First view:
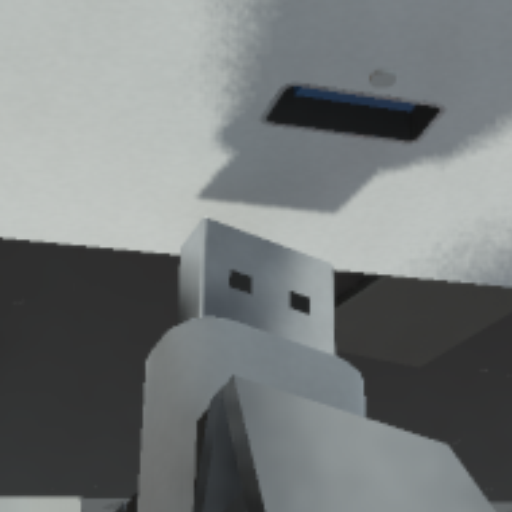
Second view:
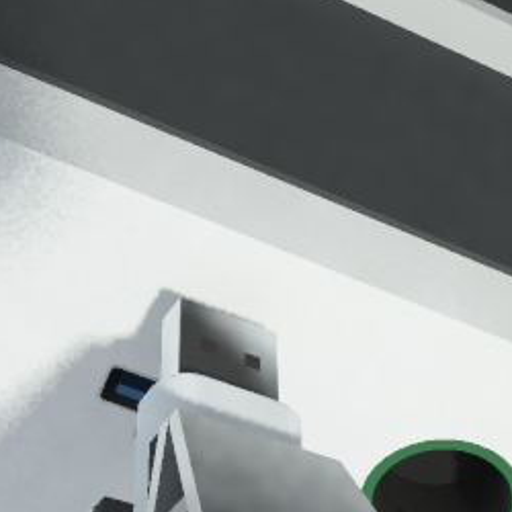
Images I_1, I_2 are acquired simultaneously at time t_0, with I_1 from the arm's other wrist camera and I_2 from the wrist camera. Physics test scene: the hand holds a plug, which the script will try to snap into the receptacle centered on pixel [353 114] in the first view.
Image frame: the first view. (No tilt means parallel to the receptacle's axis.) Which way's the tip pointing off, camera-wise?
Away from the camera.

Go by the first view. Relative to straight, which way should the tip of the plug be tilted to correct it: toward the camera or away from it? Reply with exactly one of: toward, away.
toward

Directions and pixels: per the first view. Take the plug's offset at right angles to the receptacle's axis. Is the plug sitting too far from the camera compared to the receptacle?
Yes

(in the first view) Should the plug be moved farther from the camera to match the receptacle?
No

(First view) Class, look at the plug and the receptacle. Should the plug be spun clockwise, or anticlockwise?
anticlockwise

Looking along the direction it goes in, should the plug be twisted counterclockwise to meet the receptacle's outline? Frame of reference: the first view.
Yes.

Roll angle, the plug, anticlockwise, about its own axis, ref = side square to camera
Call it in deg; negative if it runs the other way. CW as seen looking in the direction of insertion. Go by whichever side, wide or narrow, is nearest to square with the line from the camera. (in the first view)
-27
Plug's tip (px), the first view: [257, 254]
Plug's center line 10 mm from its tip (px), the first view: [256, 350]
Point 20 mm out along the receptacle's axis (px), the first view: [383, 354]
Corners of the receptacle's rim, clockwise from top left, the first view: [288, 84], [443, 107], [414, 141], [263, 121]
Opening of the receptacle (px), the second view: [156, 400]
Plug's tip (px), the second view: [220, 325]
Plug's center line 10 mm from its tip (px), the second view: [220, 397]
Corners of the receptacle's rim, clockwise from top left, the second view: [112, 365], [215, 402], [199, 433], [98, 397]
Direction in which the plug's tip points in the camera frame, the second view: [-0.05, -0.81, 0.58]
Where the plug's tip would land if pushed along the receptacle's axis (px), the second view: [223, 304]
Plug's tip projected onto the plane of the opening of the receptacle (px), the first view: [253, 209]
